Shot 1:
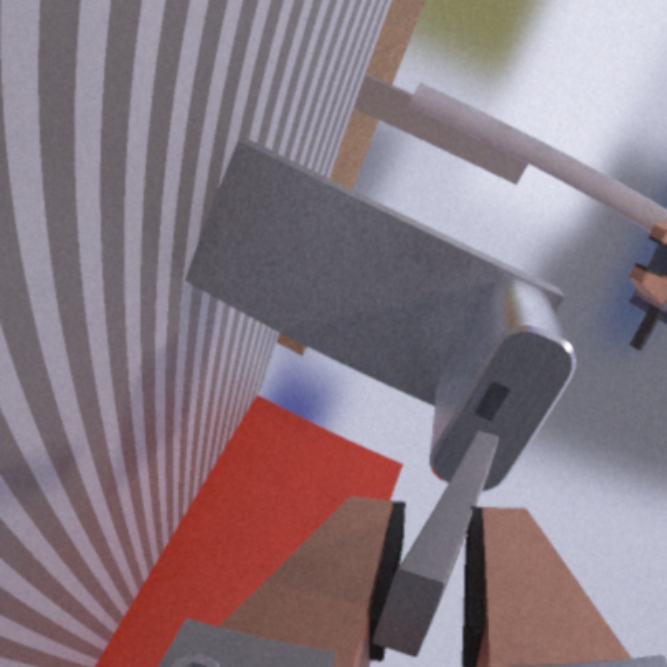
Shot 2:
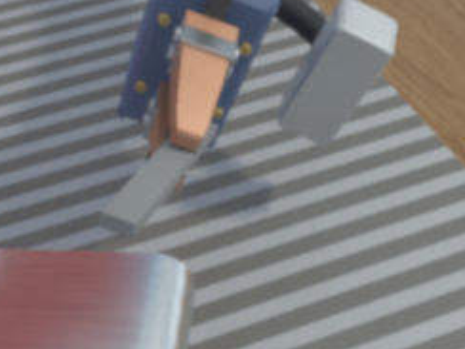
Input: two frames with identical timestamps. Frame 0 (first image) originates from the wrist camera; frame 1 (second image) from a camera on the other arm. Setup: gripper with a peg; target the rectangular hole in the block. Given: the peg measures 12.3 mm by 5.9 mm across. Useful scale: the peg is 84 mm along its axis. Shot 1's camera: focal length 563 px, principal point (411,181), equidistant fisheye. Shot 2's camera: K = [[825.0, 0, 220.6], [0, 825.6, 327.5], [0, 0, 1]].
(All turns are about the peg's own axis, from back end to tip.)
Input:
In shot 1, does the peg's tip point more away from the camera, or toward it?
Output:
Away
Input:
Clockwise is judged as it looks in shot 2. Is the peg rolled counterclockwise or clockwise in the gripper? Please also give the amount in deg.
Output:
Counterclockwise, 11.4 degrees
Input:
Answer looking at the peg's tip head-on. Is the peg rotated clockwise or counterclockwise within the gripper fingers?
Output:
Counterclockwise
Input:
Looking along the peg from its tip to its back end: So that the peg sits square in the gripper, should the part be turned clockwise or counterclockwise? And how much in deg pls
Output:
Clockwise, 11.4 degrees
